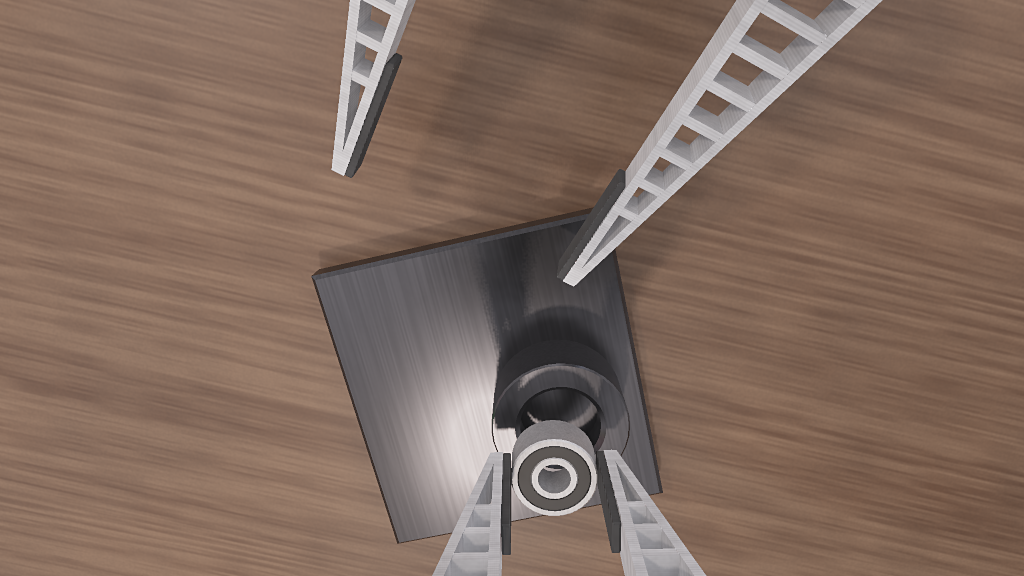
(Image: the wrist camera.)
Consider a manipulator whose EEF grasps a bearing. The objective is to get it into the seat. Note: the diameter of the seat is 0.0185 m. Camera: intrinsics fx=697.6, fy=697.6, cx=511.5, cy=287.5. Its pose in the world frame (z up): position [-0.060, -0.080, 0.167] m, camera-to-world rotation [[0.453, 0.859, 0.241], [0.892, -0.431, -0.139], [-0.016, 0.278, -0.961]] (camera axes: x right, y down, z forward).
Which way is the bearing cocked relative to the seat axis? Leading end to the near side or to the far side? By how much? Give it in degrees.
0°
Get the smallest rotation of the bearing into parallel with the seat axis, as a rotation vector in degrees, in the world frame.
[-1, 0, 0]
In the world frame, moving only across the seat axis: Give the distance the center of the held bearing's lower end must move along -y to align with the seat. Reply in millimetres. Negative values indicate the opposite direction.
-3
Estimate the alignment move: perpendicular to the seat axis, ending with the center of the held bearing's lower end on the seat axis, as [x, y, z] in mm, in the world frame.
[-2.0, 3.2, 0.0]
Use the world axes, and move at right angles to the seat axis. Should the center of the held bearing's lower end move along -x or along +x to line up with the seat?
-x
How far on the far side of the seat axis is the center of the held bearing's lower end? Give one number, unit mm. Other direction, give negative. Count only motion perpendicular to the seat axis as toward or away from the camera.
+3
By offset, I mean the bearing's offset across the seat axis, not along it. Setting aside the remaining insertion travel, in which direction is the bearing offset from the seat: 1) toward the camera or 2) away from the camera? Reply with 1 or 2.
2
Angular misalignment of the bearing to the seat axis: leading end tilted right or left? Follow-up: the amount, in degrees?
right, 1°
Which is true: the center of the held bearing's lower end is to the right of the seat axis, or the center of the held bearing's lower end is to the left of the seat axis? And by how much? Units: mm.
left, 2 mm
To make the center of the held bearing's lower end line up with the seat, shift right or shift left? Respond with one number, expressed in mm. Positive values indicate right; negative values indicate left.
+2
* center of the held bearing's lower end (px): (553, 457)
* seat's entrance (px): (560, 428)
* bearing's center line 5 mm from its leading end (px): (553, 469)
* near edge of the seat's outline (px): (557, 391)
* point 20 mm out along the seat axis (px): (565, 476)
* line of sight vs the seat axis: 28°
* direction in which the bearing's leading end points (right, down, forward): [0.03, -0.28, 0.96]
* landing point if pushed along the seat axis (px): (551, 441)
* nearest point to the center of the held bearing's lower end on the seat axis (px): (562, 444)
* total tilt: 1°
